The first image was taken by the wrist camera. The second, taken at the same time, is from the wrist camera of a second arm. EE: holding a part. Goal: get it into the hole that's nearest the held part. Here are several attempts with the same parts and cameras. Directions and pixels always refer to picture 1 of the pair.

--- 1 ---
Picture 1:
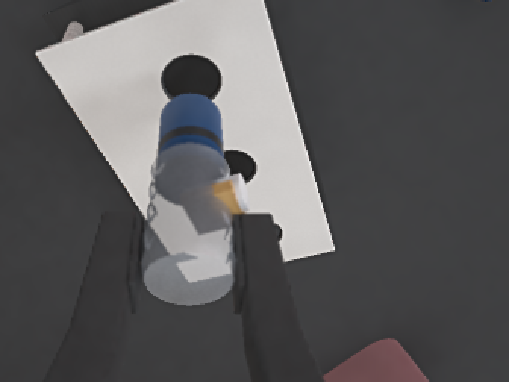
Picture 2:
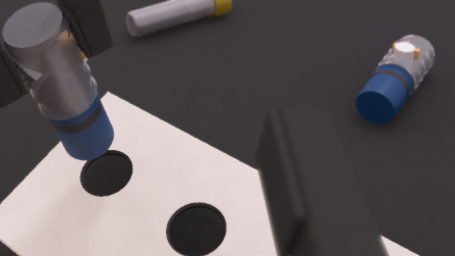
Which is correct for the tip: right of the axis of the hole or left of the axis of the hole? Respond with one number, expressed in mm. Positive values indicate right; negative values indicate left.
0
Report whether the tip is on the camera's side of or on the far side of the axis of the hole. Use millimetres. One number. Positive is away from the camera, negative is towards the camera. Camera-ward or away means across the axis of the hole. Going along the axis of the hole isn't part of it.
0
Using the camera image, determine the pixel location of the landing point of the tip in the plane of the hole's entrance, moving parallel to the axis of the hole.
(191,81)

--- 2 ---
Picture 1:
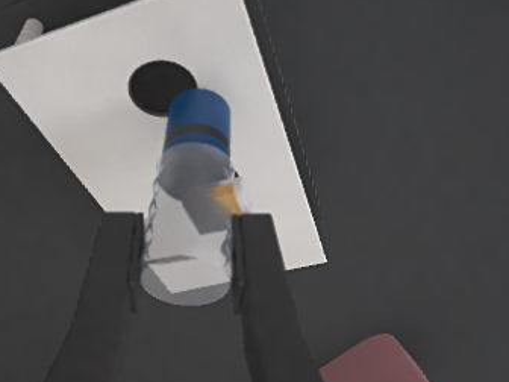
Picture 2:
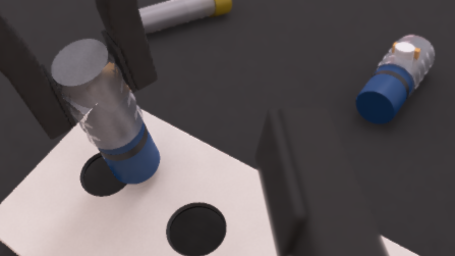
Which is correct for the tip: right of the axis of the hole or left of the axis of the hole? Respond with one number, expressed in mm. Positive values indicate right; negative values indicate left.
10
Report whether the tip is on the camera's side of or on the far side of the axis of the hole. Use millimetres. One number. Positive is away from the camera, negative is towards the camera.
5
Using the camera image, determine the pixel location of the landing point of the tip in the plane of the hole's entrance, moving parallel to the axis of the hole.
(200,106)

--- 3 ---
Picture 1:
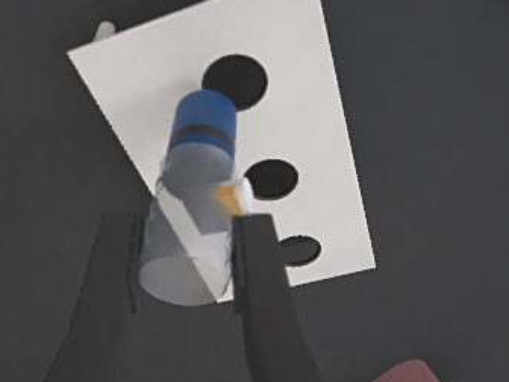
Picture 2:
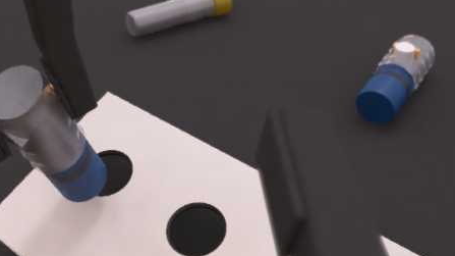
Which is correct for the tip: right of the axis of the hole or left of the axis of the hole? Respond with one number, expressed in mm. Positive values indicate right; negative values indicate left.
-8
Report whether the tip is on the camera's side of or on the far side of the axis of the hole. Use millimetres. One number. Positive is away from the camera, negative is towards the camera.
3
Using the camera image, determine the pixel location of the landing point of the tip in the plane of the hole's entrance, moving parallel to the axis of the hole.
(206,97)

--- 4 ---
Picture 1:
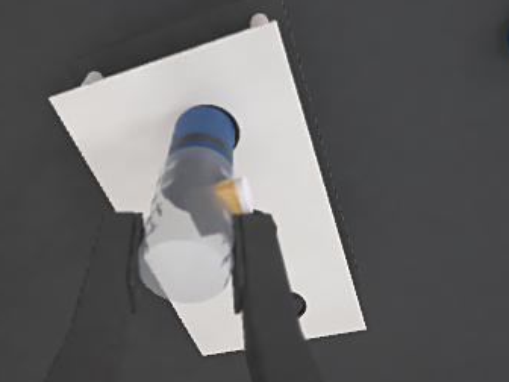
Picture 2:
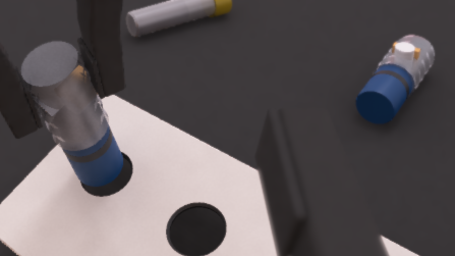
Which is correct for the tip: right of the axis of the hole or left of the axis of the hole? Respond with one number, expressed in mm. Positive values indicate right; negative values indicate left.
-1
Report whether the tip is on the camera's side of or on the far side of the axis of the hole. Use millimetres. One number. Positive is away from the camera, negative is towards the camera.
-2
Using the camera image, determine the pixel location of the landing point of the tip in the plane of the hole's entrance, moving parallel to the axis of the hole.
(204,127)

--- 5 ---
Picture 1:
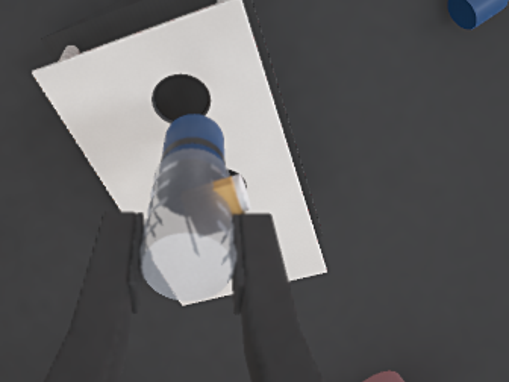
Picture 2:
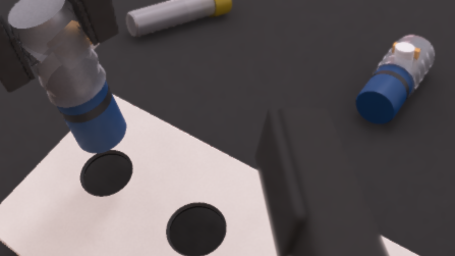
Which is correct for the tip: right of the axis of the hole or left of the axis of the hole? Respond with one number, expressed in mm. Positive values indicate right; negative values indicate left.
4
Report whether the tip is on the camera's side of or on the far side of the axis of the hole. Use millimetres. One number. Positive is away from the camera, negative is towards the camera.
1
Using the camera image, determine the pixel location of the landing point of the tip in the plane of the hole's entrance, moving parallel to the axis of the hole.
(195,105)
